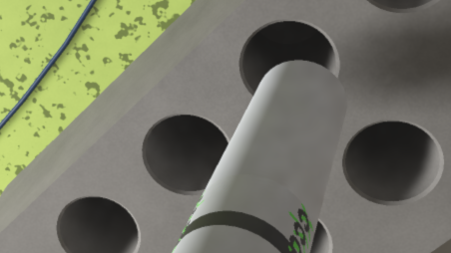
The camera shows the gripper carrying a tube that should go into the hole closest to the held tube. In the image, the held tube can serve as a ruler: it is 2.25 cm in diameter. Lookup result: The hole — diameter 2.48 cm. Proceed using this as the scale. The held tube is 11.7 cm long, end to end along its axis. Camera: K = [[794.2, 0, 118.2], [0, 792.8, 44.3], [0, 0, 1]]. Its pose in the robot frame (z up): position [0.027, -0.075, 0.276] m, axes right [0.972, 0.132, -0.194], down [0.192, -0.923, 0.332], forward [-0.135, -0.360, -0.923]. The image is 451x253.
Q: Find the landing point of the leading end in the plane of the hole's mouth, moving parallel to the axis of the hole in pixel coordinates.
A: (301, 81)

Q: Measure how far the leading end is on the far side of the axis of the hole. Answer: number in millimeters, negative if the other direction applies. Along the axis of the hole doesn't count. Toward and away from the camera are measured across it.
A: +4.7

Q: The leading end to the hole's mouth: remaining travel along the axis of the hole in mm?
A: 12.4 mm

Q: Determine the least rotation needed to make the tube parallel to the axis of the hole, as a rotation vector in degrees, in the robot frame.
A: [-4, 9, 0]

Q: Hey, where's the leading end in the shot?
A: (302, 99)

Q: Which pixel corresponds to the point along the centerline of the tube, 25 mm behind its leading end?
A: (284, 144)

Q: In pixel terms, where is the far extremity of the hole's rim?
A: (290, 107)

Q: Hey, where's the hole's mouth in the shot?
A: (288, 65)

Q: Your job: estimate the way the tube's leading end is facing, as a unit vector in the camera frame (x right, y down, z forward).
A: [0.36, -0.35, 0.86]

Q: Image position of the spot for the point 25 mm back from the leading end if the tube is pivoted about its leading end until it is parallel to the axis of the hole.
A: (304, 143)

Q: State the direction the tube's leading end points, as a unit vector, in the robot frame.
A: [0.16, 0.06, -0.98]

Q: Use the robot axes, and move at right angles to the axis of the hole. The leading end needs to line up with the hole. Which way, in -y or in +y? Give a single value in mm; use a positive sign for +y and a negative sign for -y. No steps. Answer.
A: +3.8

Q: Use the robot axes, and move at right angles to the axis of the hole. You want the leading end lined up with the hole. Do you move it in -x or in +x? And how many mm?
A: 4.2 mm -x

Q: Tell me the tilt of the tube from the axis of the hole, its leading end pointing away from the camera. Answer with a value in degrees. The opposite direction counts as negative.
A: -1

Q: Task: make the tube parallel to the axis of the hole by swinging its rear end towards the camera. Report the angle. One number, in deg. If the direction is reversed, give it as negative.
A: +1

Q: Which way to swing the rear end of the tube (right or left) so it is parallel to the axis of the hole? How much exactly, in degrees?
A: 10° right

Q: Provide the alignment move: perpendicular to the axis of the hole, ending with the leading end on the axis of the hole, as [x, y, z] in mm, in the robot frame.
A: [-4.2, 3.8, 0.0]

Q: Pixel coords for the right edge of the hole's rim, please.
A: (336, 64)
